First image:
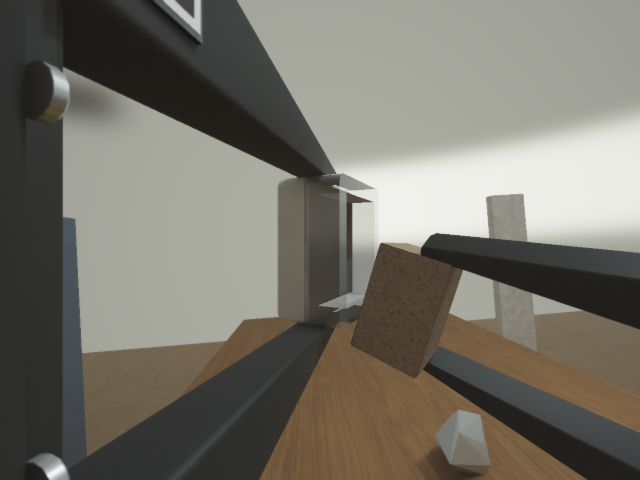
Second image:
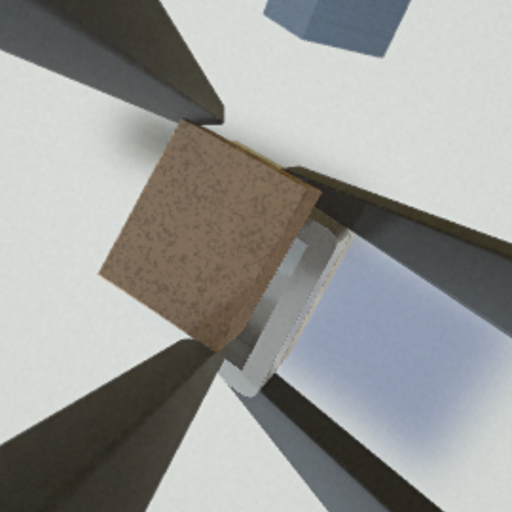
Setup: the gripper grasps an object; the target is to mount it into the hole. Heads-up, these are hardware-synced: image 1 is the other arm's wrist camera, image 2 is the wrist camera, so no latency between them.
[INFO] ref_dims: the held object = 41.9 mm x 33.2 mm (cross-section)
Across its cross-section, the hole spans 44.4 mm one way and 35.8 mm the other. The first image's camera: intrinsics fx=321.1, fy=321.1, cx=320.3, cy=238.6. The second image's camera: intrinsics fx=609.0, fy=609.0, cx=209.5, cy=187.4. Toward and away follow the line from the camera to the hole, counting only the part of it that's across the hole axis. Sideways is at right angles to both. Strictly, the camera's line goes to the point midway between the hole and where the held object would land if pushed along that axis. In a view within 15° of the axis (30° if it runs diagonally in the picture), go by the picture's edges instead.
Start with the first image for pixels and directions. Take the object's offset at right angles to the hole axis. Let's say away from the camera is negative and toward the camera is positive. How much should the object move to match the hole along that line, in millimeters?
+3.0 mm

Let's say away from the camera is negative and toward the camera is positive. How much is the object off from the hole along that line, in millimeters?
-3.0 mm

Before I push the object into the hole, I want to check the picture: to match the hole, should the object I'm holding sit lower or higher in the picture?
higher

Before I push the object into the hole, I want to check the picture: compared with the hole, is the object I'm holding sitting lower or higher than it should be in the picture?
lower

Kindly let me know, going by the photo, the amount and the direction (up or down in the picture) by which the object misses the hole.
Down, 16.8 mm

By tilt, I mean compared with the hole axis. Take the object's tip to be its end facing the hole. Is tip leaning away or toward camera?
away

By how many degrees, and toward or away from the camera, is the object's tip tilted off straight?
3 degrees, away from the camera.

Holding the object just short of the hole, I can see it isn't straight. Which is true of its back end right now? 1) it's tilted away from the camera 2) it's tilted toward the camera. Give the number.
2

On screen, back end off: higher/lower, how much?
Lower, 17°

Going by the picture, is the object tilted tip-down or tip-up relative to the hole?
tip-up

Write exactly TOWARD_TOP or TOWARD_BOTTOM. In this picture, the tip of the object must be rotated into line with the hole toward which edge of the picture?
TOWARD_BOTTOM
